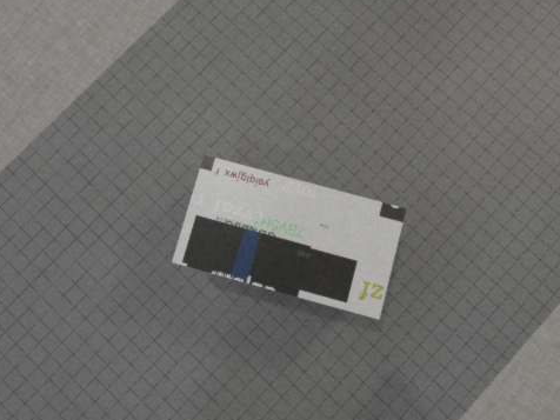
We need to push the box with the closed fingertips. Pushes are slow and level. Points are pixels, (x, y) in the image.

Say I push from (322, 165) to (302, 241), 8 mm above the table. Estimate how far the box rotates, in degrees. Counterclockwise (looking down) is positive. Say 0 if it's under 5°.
-22
